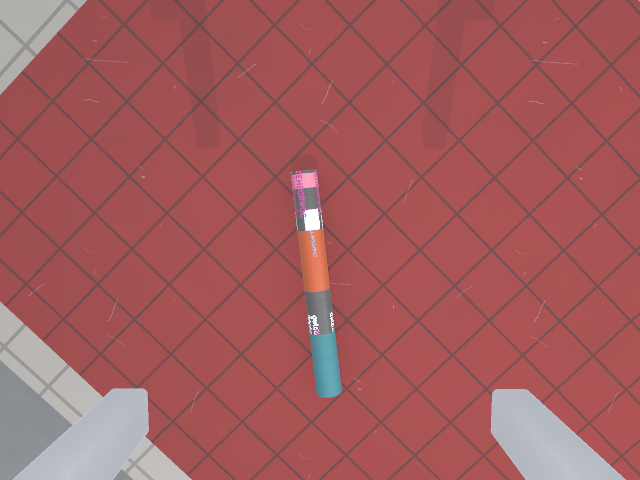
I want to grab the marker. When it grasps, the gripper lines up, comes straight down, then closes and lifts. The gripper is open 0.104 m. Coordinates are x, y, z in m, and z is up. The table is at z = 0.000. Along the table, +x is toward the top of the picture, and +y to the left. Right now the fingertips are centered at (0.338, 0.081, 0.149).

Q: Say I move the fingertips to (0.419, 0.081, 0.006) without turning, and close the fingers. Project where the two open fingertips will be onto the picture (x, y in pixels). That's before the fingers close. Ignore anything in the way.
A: (235, 172) and (404, 172)

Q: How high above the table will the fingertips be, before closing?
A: 0.006 m

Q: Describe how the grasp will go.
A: It's held firmly, and lifts cleanly.

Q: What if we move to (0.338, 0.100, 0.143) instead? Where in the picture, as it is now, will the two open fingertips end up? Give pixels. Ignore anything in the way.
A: (97, 401) and (423, 401)

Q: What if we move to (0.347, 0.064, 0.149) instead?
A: (205, 382) and (548, 383)
